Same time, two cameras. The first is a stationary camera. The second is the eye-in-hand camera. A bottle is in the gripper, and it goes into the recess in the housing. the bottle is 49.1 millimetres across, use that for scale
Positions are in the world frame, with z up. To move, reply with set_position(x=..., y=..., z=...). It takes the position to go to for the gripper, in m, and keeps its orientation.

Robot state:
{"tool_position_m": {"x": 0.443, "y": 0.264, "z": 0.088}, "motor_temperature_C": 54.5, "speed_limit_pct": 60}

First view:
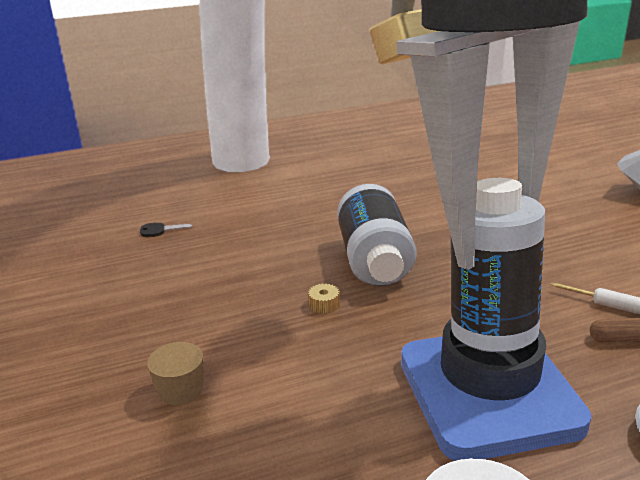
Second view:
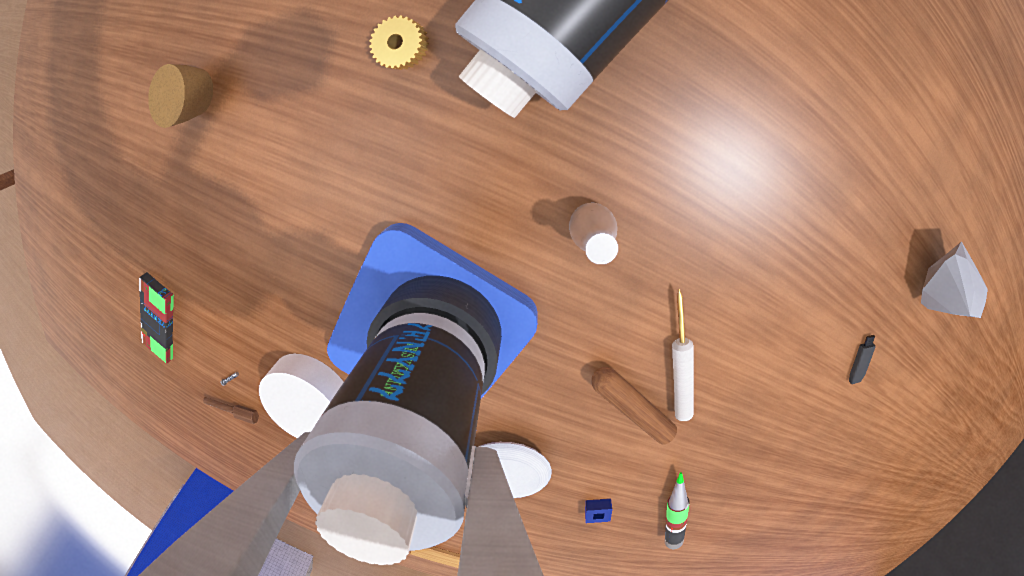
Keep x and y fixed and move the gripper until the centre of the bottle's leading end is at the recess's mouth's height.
set_position(x=0.443, y=0.264, z=0.083)
